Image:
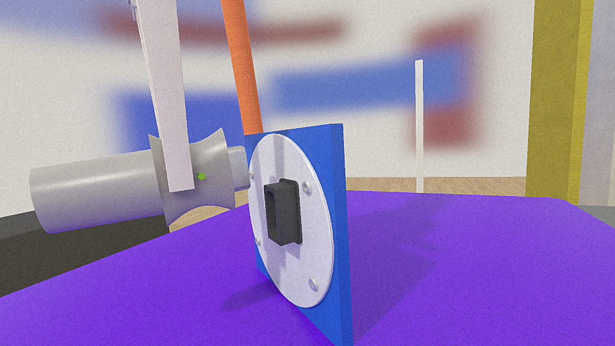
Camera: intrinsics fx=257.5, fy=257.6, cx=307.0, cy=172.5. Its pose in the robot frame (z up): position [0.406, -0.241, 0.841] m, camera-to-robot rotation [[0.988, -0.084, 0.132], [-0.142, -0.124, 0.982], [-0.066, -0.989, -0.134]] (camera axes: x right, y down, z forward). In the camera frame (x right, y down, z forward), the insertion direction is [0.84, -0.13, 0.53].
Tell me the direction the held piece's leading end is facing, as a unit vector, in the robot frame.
[0.93, 0.37, 0.05]

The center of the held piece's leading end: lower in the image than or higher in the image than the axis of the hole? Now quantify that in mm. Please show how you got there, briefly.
Leading end at [245, 167], hole at [271, 214]
Gap along the axis ≈ 6.0 mm
Pushed straight in, it lands at [255, 166]
Its miss has a component of 50.7 px toward the top of the picture
Scale that way ≈ 1.83 px/mm
Offset = 50.7 / 1.83 = 27.7 mm
Final answer: higher, 27.7 mm

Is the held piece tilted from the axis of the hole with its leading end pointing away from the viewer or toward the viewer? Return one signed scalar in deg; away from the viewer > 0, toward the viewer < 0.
-3

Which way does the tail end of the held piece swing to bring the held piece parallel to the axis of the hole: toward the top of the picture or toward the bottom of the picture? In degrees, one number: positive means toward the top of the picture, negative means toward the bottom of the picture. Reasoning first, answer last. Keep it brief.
Leading end at [245, 167]
50 mm back along its center line: [140, 185]
If it were straight, that would be at [138, 180]
The difference has a component of 4.4 px toward the bottom of the picture
At about 2.19 px/mm, that's 4.4 / 2.19 = 2.0 mm
Its tail end leans asin(2.0 / 50) = 2° that way, so its leading end points toward the top of the picture
Final answer: 2

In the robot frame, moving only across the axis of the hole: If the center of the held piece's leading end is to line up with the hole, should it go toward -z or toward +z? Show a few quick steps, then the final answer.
Move toward the bottom of the picture ≈ 27.8 mm, along [0.08, -0.18, -0.98]
Move away from the viewer ≈ -10.5 mm, along [-0.41, 0.89, -0.20]
z: 27.8 × -0.98 + -10.5 × -0.2 = -25.1 mm
Final answer: -z

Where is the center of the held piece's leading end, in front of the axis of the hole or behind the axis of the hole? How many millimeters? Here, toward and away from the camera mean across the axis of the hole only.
behind, 10.5 mm

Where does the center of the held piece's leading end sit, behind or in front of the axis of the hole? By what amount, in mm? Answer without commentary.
behind, 10.5 mm

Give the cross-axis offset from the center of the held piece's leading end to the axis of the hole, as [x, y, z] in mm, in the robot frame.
[6.6, -14.3, -25.1]
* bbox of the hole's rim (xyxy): [266, 191, 277, 238]
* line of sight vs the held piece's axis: 74°
